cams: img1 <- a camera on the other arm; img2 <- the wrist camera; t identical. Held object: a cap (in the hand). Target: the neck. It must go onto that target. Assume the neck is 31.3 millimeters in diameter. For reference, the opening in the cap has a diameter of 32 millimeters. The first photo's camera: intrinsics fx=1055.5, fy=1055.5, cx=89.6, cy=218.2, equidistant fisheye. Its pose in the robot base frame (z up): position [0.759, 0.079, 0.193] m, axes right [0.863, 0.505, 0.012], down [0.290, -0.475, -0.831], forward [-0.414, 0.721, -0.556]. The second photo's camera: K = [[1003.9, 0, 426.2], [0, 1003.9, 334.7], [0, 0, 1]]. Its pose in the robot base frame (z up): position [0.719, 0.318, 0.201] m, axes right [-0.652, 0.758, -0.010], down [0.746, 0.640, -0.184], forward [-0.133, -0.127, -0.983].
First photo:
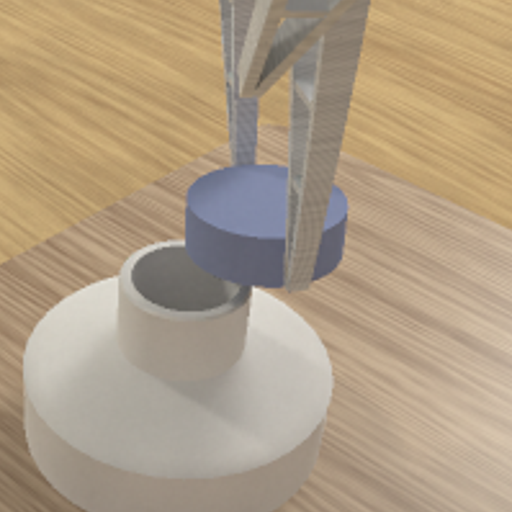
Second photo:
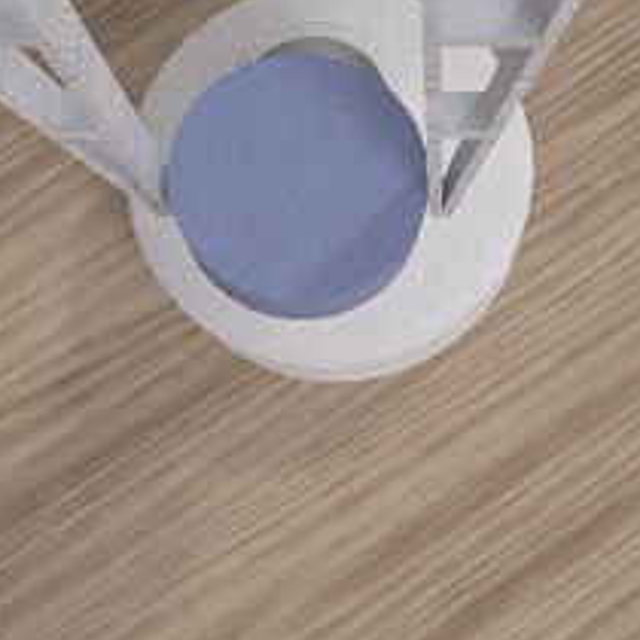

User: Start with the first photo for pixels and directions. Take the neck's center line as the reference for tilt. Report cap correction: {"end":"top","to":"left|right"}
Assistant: {"end":"top","to":"right"}

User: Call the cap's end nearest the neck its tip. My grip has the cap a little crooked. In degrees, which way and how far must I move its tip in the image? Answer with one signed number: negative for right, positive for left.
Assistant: 3°

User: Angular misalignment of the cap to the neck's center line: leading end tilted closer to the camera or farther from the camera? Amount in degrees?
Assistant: Closer, 5°

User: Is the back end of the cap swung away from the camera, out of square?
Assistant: Yes

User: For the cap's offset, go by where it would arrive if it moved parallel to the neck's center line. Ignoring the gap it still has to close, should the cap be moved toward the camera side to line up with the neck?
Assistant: Yes

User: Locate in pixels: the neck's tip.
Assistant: (186, 277)

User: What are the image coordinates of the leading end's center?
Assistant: (264, 246)

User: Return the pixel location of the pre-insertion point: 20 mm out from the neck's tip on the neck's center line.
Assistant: (191, 205)

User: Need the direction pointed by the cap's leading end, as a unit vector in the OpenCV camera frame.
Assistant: [0.02, 0.88, 0.47]

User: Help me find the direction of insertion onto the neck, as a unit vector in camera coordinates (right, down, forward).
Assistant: [-0.01, 0.83, 0.56]

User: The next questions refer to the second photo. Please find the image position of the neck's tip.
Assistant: (312, 108)

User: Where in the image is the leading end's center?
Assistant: (302, 203)

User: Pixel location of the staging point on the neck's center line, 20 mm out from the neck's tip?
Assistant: (295, 52)

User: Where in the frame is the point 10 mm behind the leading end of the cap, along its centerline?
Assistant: (300, 180)

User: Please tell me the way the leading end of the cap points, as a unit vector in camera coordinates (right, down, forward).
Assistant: [-0.09, 0.20, 0.98]

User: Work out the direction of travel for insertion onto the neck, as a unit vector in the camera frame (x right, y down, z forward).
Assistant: [0.01, 0.18, 0.98]

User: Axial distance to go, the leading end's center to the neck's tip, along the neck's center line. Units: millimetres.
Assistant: 6.8 mm

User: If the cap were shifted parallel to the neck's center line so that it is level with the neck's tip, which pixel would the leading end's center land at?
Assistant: (308, 216)

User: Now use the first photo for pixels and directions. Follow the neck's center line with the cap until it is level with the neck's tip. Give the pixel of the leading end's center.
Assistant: (261, 269)
